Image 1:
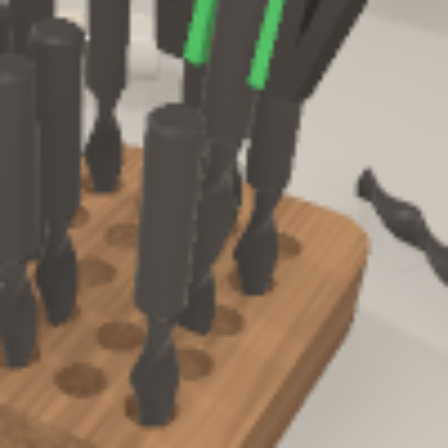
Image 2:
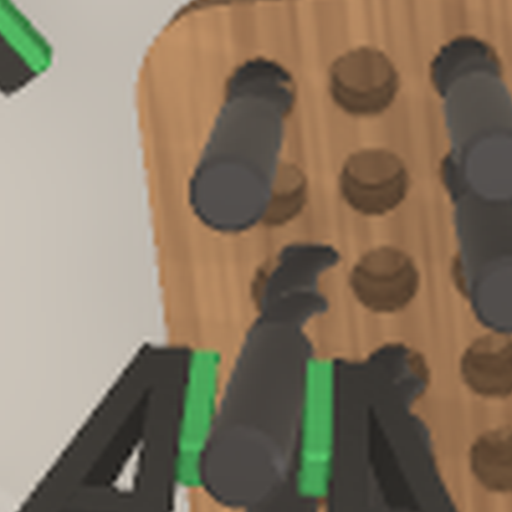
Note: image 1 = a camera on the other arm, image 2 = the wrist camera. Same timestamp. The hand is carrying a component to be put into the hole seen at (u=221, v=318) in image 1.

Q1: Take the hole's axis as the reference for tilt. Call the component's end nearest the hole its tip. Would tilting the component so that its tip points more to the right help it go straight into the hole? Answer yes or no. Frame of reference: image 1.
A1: yes
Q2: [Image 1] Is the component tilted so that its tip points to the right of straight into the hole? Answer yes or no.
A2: no
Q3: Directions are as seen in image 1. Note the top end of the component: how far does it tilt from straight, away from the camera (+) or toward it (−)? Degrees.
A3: -1.8°
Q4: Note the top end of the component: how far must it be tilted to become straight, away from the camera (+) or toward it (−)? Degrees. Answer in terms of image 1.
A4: 1.8°
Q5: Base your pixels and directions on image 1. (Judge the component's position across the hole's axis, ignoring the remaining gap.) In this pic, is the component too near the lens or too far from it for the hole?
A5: Too near
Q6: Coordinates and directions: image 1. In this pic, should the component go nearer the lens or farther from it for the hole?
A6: Farther
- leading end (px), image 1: (189, 323)
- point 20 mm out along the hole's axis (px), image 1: (234, 216)
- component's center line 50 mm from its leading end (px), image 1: (240, 37)
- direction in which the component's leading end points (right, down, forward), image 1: [-0.07, 0.71, 0.70]
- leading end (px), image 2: (310, 256)
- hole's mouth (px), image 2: (283, 291)
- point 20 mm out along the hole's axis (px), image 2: (275, 347)
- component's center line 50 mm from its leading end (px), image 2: (261, 407)
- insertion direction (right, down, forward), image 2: [0.00, -0.19, 0.98]
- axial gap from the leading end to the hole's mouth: 0.4 mm
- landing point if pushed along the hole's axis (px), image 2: (310, 255)
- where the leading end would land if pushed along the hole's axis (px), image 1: (189, 325)
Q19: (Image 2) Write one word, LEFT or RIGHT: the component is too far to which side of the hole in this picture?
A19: RIGHT
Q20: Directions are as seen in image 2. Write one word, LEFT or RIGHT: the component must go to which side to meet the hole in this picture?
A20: LEFT
